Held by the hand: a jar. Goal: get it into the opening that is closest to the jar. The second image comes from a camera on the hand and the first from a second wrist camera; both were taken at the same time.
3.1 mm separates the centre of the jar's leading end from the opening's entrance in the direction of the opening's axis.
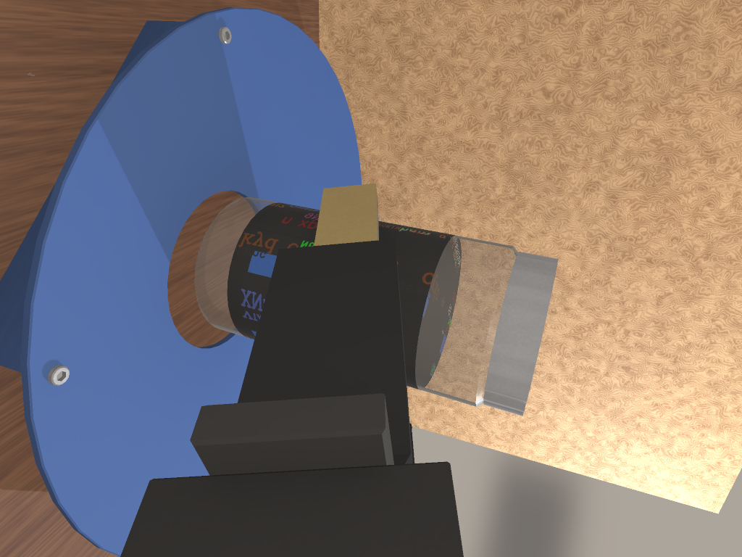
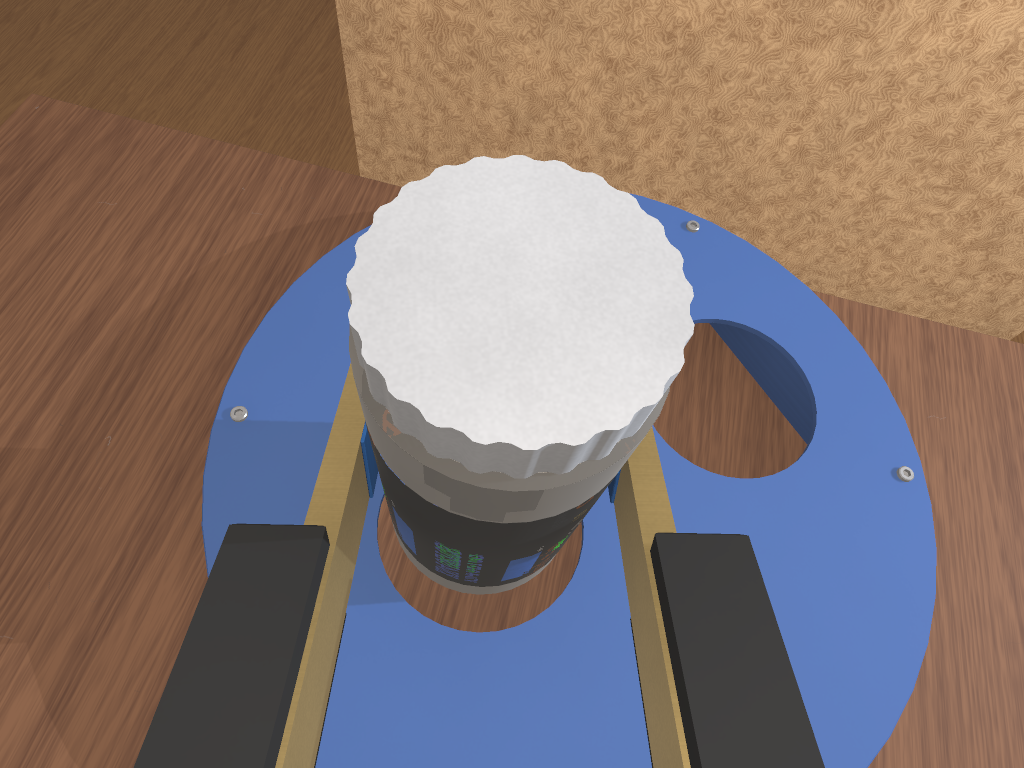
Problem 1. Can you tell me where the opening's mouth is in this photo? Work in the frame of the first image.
(224, 270)

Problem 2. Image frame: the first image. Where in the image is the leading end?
(238, 263)

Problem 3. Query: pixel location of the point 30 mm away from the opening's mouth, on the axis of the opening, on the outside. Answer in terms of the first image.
(292, 284)

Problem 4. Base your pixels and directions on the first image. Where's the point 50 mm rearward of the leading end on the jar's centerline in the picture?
(351, 290)

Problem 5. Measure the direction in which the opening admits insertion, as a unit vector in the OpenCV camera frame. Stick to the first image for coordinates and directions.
[-0.94, -0.18, 0.30]

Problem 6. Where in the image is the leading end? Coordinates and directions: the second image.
(481, 503)

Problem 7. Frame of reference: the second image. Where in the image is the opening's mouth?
(481, 522)

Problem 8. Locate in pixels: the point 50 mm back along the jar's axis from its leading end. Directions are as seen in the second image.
(492, 445)

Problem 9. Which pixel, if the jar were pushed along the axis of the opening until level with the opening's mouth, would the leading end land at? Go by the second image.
(480, 506)

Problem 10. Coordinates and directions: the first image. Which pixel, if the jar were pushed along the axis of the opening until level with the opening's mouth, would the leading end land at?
(231, 262)

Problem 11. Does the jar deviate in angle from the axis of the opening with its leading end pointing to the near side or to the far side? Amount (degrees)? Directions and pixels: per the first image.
Far side, 2°

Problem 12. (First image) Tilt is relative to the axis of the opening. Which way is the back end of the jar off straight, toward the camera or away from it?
Toward the camera, by 2°.

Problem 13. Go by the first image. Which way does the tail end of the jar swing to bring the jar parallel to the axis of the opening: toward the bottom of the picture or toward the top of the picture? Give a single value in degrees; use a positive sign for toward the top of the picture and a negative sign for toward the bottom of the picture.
2

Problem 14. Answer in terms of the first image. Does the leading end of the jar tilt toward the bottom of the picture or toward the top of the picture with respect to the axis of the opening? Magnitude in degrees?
Up, 2°

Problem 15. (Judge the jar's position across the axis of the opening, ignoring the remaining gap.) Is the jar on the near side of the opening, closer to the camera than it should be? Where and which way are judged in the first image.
No

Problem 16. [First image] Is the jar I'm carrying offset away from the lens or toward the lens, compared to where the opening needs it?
It's offset away from the lens.

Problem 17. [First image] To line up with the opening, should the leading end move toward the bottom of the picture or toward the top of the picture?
Down
